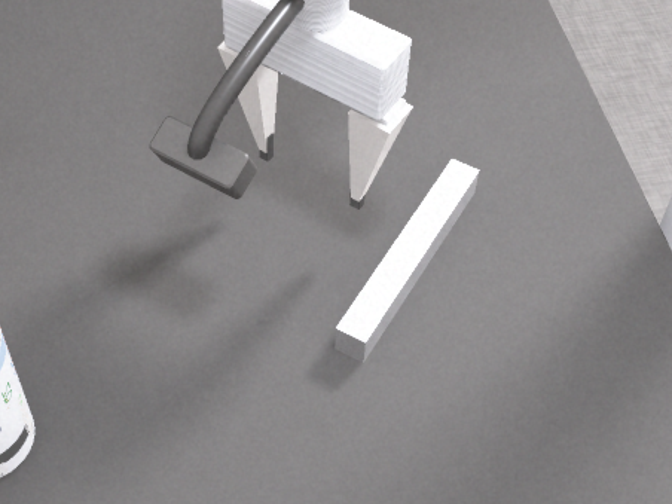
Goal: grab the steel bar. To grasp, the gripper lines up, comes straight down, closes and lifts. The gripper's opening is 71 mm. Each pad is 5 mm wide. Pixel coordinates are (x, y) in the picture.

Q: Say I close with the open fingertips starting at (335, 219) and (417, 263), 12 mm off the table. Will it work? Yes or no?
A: No
